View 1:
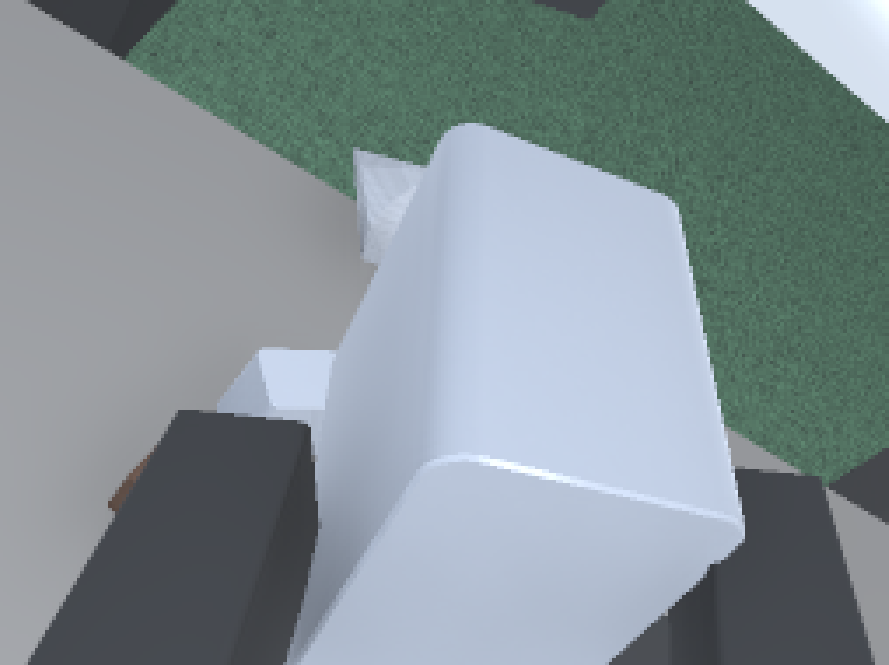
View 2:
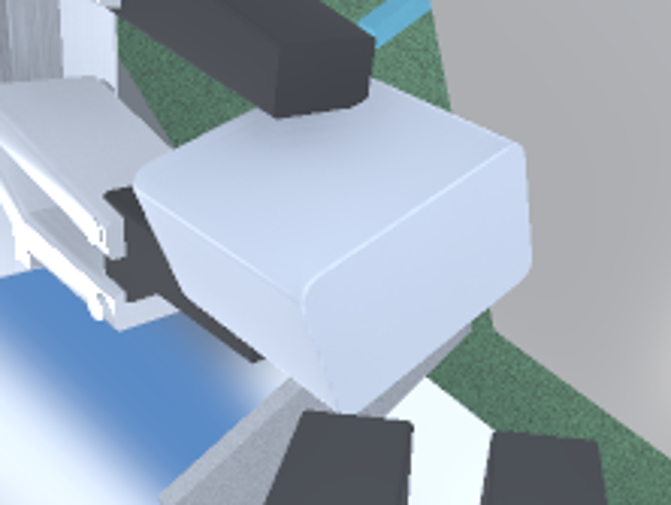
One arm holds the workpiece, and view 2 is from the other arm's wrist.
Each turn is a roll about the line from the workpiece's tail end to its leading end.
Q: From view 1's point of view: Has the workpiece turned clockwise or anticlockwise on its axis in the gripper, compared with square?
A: clockwise
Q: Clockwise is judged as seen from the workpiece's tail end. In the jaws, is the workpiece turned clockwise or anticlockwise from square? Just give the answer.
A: clockwise
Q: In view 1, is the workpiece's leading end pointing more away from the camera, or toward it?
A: away
